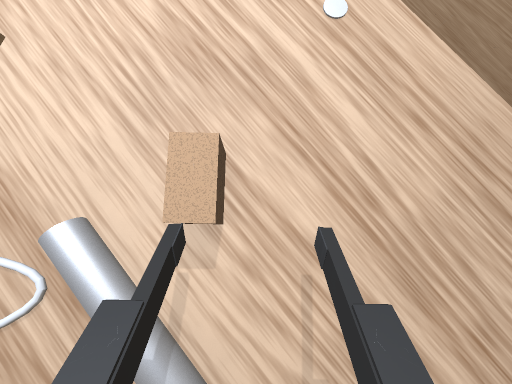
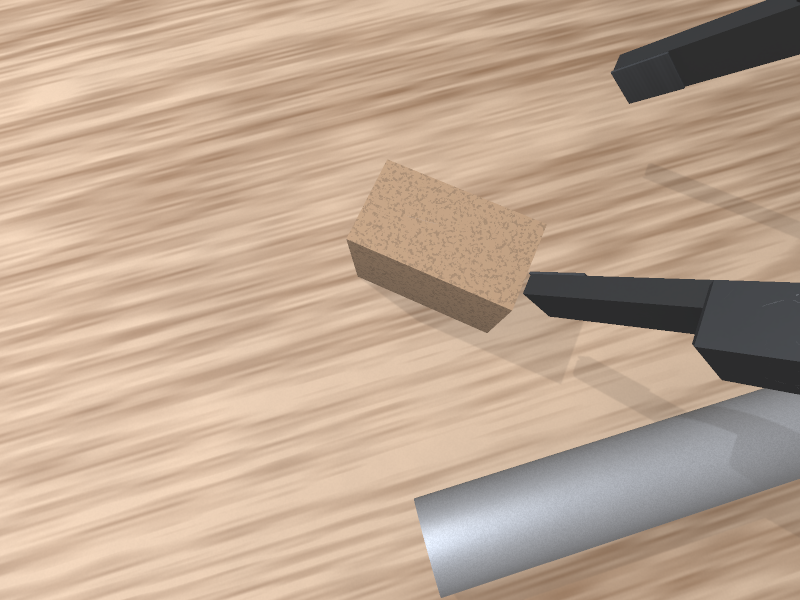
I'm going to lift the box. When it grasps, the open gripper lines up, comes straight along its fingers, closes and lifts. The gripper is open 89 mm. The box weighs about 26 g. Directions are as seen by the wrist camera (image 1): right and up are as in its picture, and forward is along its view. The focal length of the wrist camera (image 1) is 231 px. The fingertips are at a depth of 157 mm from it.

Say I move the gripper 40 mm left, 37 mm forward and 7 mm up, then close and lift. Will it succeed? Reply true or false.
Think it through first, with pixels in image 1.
Open fingertips: (150, 216) and (257, 218)
Their height above the table: 7 mm
Way in: clear.
The fingers overlap it by 19 mm from their tips.
Width at the pads: 35 mm
Once gripped, the pads press on it head-on.
Weight: about 26 g
Center of mass: (199, 182)
The pads can hold that.
Answer: true

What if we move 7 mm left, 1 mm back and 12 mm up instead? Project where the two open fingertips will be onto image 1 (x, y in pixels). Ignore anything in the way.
(174, 216) and (306, 219)

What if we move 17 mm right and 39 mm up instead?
(209, 174) and (341, 178)
